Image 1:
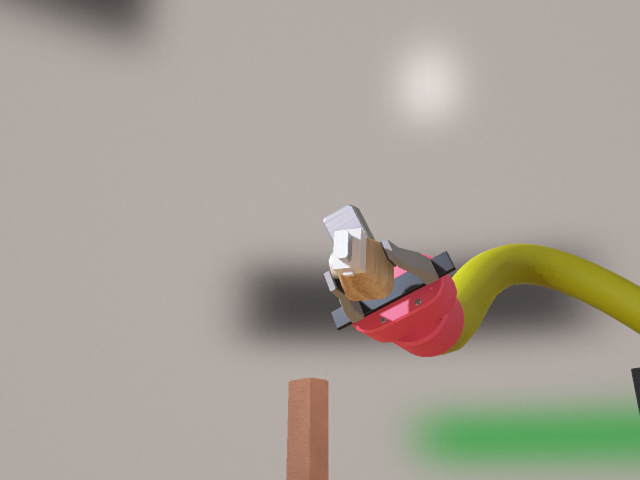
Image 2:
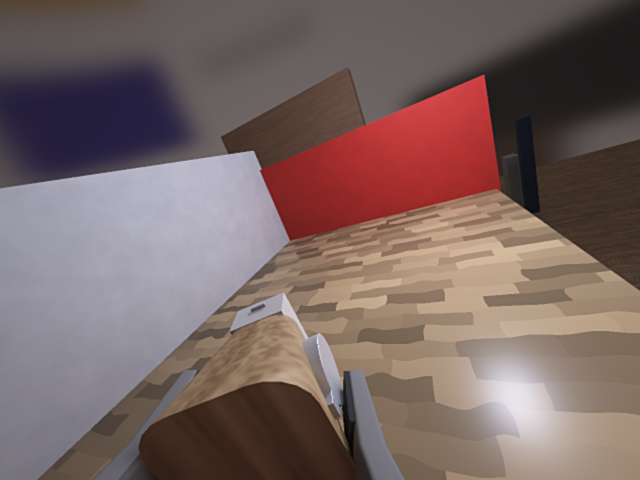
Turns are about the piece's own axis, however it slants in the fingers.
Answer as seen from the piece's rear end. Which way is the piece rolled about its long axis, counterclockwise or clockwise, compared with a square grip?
counterclockwise

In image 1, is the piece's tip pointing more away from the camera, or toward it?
toward

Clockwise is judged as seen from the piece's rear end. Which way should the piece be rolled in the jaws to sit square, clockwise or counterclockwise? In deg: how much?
clockwise, 22.6°
